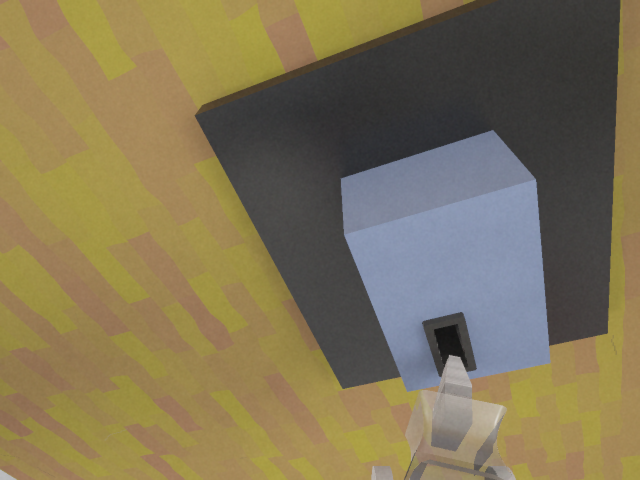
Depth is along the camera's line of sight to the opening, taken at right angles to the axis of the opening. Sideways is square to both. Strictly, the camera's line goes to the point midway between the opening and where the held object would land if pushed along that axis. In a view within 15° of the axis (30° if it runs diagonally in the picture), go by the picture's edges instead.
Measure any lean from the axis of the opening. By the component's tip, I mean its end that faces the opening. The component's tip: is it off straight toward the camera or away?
Toward, by 5.3°.
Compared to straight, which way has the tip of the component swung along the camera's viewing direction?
Toward the camera
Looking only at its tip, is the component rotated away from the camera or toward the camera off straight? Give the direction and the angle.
Toward the camera, 5.3°
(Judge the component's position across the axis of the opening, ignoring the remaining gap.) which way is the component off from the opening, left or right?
left
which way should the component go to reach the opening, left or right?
right
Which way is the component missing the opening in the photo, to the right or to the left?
It's missing it to the left.
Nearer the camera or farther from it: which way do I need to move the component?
Nearer the camera.
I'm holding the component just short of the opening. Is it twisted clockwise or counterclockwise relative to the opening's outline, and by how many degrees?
Clockwise, 20.0 degrees.
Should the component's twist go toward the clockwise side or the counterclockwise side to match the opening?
counterclockwise
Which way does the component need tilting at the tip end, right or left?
Left
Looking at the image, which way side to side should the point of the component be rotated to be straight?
Left
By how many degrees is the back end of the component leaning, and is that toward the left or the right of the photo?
15.2°, toward the left.
